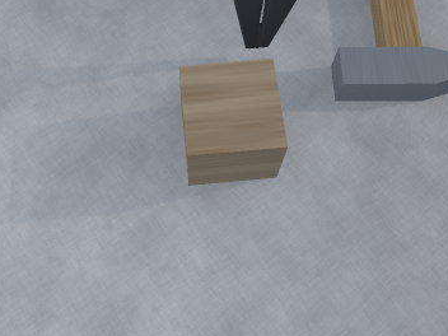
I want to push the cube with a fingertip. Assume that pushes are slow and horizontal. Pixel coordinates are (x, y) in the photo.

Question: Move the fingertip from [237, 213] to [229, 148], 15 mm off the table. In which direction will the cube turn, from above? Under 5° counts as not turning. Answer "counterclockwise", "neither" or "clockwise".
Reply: neither
